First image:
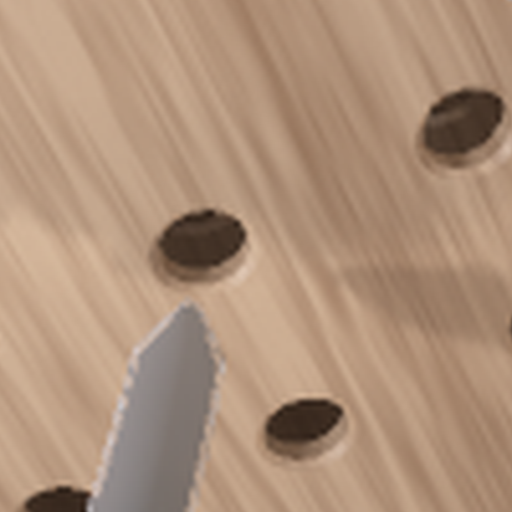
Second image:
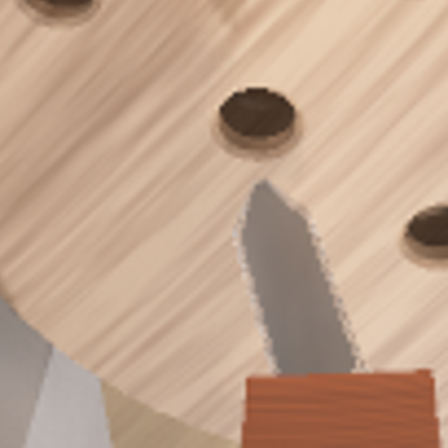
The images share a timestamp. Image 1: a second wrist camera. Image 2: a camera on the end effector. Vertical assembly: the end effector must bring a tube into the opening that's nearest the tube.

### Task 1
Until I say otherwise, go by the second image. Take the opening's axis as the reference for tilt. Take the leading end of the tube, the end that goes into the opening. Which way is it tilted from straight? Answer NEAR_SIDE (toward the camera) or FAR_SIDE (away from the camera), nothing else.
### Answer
NEAR_SIDE

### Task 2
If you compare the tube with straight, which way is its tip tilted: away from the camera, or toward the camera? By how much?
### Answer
Toward the camera, 6 degrees

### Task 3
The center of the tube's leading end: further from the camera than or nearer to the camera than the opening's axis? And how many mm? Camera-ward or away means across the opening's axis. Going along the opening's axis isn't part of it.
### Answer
2.2 mm further

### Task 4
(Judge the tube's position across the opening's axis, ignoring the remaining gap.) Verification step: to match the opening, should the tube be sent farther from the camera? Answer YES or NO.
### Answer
NO
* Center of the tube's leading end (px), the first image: (191, 307)
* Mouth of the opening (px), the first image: (205, 252)
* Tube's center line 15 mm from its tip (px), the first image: (168, 402)
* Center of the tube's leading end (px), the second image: (259, 184)
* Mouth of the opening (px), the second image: (256, 124)
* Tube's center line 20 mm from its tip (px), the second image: (292, 290)
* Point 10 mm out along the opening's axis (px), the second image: (253, 163)
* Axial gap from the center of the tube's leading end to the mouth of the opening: 11.7 mm
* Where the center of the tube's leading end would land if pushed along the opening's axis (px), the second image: (263, 137)
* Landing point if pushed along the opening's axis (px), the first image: (184, 252)
